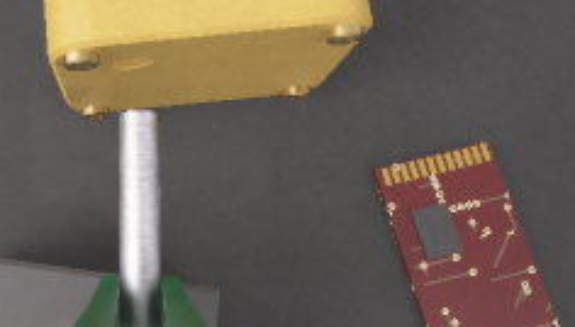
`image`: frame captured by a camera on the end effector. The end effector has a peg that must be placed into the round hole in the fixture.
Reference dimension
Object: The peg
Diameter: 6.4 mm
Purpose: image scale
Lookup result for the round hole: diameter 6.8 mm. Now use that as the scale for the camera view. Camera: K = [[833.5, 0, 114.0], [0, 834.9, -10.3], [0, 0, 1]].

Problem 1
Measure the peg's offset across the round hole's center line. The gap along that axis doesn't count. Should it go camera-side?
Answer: No.

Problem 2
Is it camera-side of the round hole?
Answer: Yes.

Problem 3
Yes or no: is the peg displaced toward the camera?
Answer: Yes

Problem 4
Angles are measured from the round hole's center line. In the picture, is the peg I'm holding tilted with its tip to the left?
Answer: No
